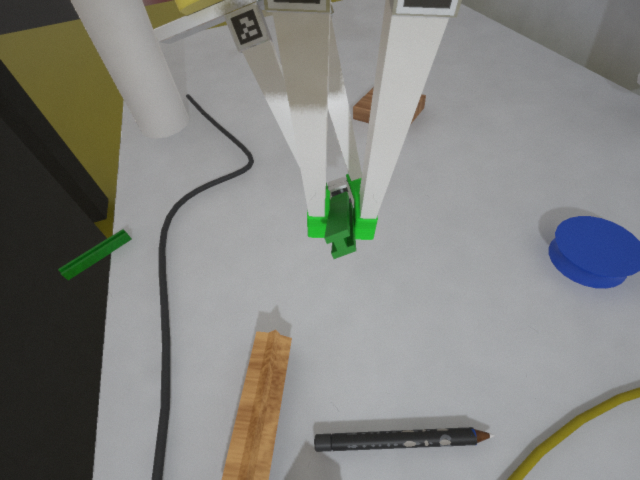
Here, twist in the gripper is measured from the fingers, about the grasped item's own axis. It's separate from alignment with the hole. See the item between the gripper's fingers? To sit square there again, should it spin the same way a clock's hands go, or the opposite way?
It should spin the same way as a clock's hands, by 25°.
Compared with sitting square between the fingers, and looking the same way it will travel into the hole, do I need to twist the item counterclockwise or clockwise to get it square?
clockwise
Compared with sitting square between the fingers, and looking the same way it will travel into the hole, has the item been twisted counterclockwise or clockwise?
counterclockwise
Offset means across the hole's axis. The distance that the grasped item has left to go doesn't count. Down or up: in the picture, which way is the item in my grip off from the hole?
down
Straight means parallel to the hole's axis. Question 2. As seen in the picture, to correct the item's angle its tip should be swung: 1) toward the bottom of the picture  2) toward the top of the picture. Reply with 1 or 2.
1
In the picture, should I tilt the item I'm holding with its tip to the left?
Yes
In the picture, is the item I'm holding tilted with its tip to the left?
No
